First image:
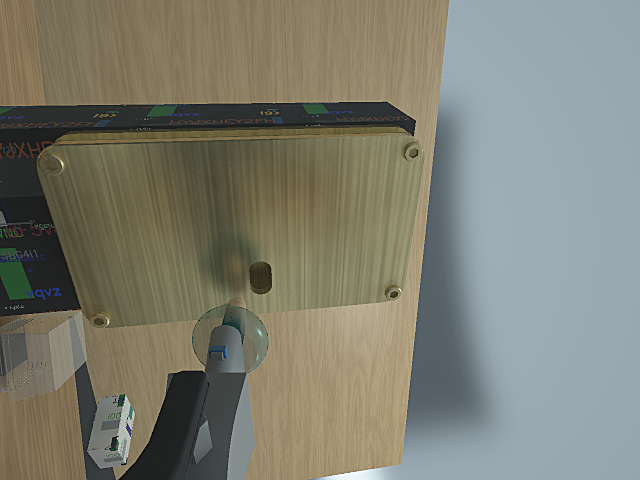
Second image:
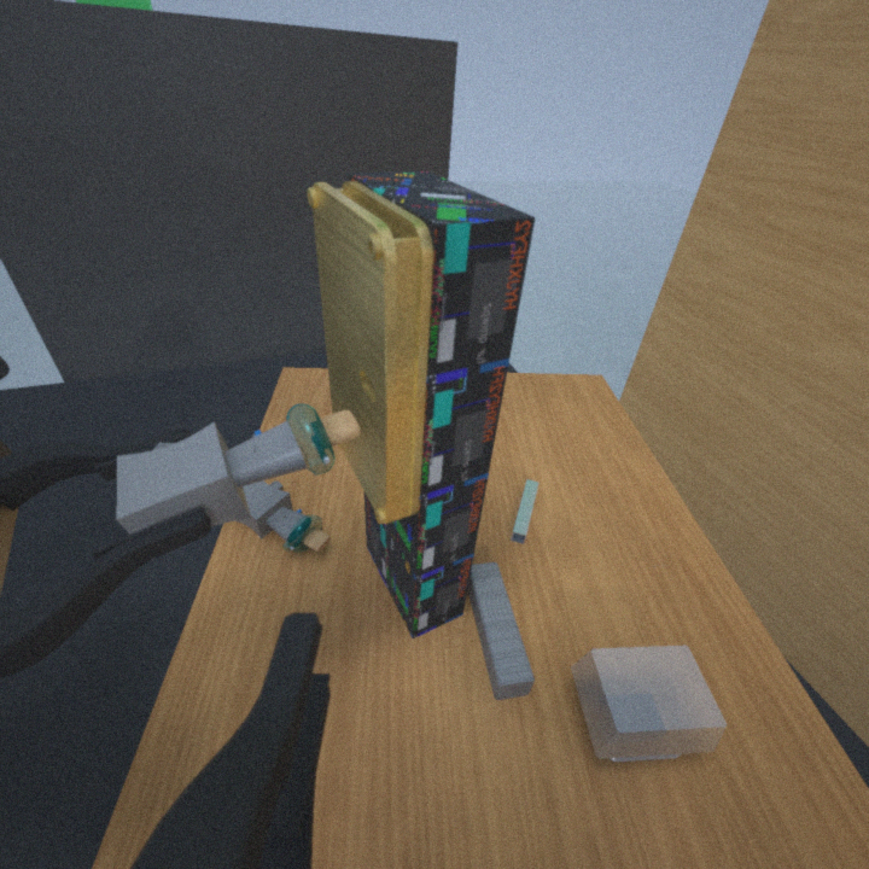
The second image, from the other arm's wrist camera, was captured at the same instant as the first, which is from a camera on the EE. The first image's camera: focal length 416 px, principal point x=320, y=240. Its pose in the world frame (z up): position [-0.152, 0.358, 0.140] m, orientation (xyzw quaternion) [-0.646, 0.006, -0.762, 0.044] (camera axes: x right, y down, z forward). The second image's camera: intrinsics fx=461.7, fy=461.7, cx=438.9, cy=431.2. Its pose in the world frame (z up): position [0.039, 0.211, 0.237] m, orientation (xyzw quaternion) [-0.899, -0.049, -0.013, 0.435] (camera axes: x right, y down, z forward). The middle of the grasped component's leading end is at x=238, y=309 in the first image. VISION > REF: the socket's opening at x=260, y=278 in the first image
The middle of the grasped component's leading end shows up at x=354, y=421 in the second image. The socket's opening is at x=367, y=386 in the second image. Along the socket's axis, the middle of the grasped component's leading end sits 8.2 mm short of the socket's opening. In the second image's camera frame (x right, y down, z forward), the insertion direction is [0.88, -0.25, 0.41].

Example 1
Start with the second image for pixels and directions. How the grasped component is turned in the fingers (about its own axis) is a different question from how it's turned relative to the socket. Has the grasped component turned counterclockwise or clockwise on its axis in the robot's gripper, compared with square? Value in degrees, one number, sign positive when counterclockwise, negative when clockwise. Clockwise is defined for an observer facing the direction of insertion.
+1
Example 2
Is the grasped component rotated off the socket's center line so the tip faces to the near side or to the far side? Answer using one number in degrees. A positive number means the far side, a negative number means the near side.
-5
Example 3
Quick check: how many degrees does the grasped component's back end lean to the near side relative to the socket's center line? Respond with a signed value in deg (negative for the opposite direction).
-5
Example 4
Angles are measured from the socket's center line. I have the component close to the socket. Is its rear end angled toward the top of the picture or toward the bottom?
Bottom
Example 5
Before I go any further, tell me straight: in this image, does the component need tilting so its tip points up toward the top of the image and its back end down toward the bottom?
No
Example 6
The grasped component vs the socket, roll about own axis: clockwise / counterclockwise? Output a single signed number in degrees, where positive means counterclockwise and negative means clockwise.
+1
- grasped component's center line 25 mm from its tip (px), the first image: x=226, y=360
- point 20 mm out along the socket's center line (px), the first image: x=264, y=312
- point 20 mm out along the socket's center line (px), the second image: x=314, y=397
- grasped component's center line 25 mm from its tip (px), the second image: x=287, y=447
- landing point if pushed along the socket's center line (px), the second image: x=375, y=416
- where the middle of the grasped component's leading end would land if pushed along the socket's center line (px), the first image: x=238, y=296
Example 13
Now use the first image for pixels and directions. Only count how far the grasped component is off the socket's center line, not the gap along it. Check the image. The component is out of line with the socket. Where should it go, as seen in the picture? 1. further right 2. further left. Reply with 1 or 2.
1
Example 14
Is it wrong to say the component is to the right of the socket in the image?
Yes
